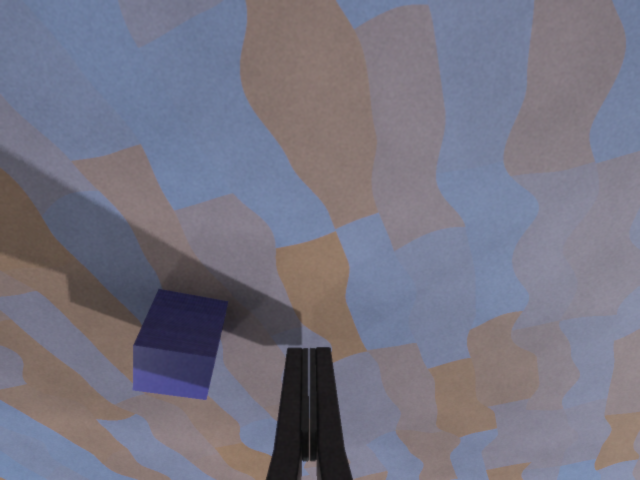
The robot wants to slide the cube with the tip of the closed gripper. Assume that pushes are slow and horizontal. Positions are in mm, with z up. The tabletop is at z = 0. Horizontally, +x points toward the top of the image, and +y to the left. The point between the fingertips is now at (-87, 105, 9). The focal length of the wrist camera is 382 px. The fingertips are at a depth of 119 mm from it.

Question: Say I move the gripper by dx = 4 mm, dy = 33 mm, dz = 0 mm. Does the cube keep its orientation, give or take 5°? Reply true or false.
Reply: false
